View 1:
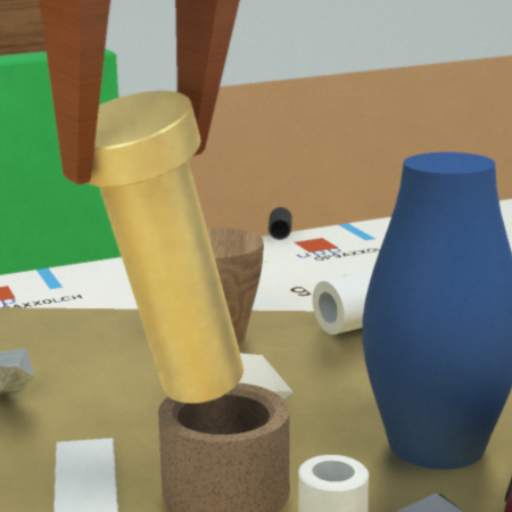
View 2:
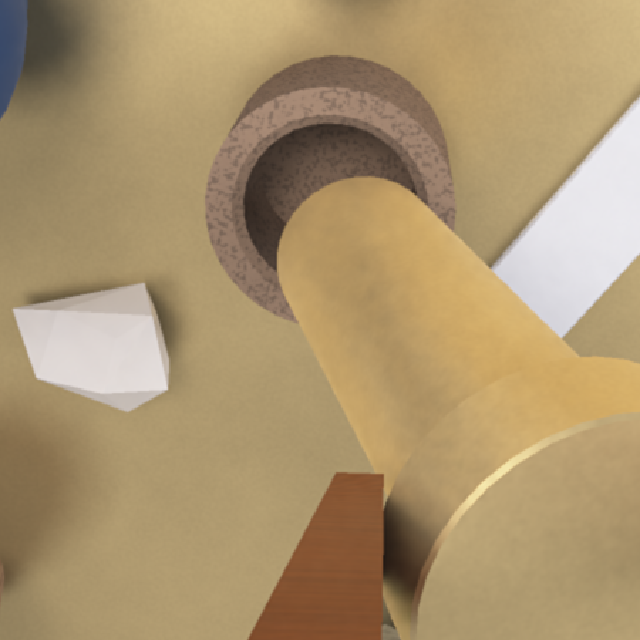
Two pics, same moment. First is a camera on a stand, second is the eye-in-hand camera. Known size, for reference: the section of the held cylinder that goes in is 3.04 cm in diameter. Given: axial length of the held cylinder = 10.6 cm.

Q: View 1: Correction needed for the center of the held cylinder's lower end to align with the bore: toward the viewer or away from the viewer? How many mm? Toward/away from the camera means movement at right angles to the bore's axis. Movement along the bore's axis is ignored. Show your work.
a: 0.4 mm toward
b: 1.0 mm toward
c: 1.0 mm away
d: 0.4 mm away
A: View 1: tip at (203, 380), bore at (223, 410)
View 2: tip at (357, 254), bore at (330, 212)
Let g be the gap along the axis, d the offset away from view 1's camera, and s the offset to the right in view 1
s ≈ -6.8 mm
In view 1 it looks 11.0 mm out along the axis: 0.89 g + 0.45 d = 11.0
In view 2 it looks 6.6 mm out along the axis: 0.3 g + 0.8 d - 0.52 s = 6.6
Solving: g = 12.9 mm, d = -1.0 mm
Answer: c
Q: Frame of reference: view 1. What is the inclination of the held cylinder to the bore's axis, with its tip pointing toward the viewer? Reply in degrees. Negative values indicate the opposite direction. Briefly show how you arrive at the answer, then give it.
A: If it were straight, the held cylinder would be seen about 65° from end-on
It's seen about 55° from end-on
Its back end leans 65 - 55 = 10° toward the viewer, so its tip points away from the viewer
Answer: -10
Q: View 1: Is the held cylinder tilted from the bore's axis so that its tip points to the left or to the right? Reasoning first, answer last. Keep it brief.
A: Tip at (203, 380)
50 mm back along its center line: (170, 264)
If it were straight, that would be at (199, 250)
The difference has a component of 29.3 px to the left
At about 2.89 px/mm, that's 29.3 / 2.89 = 10.1 mm
Its back end leans asin(10.1 / 50) = 12° that way, so its tip points to the right
Answer: Right
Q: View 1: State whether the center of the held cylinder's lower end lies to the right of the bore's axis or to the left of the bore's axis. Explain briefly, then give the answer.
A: Tip at (203, 380), bore at (223, 410)
Gap along the axis ≈ 12.8 mm
Pushed straight in, it lands at (205, 411)
Its miss has a component of 18.5 px to the left
Scale that way ≈ 2.72 px/mm
Offset = 18.5 / 2.72 = 6.8 mm
Answer: Left
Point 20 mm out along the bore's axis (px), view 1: (222, 360)
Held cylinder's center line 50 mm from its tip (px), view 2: (440, 368)
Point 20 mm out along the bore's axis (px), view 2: (323, 246)
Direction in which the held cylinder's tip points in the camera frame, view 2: [-0.25, -0.38, 0.89]
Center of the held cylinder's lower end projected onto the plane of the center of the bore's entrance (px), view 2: (359, 232)
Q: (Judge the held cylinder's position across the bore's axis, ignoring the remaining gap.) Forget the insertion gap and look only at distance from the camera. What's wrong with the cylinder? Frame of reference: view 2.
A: Too far from the camera.
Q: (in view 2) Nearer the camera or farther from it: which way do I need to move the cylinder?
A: Nearer the camera.
